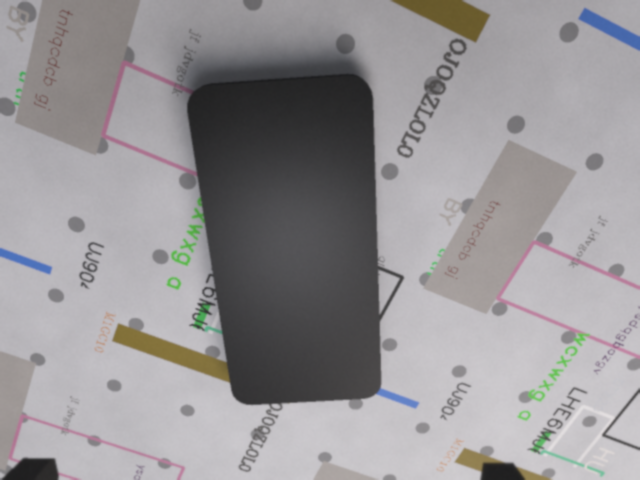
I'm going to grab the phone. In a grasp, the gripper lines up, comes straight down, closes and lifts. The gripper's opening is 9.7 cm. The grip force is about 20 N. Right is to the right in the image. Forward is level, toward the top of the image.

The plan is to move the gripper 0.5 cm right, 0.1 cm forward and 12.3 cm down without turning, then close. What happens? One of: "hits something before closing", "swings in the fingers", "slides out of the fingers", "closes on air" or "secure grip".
secure grip

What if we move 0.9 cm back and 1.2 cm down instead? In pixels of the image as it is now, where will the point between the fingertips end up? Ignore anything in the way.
(275, 460)
